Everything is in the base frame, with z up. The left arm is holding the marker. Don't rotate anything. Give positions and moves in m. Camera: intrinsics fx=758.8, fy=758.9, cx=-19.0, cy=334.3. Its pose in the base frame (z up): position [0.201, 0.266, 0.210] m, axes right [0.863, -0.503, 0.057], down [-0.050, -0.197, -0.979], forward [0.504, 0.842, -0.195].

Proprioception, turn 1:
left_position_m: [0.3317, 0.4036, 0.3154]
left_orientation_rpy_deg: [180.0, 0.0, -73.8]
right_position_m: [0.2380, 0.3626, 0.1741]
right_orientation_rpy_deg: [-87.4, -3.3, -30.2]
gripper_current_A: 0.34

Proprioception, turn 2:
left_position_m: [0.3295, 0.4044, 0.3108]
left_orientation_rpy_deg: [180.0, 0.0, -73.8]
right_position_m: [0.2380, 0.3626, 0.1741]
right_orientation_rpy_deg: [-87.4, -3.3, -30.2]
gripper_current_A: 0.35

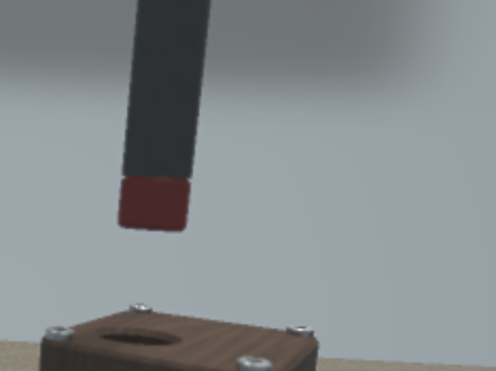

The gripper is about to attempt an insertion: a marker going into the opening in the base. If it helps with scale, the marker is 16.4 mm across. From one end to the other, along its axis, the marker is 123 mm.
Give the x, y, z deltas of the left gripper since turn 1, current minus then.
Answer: [-0.0022, 0.0008, -0.0046]

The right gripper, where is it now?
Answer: [0.2380, 0.3626, 0.1741]
